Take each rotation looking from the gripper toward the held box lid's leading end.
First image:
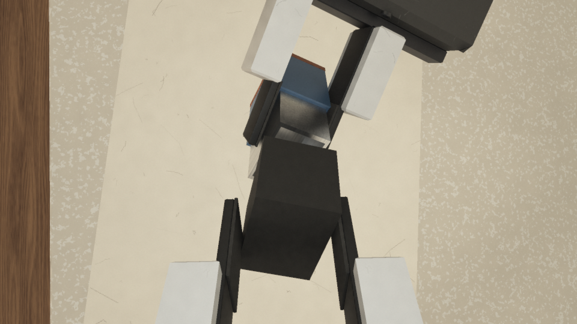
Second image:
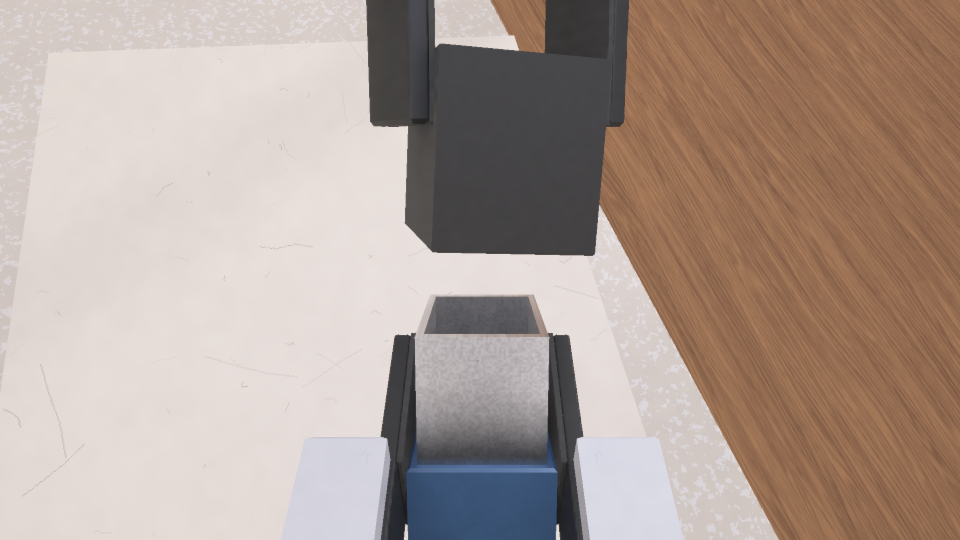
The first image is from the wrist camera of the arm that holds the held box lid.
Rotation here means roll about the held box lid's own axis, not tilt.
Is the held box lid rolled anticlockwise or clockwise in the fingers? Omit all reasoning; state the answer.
Clockwise
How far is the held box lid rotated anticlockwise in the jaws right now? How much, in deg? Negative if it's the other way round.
-14
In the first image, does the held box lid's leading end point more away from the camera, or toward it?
Away
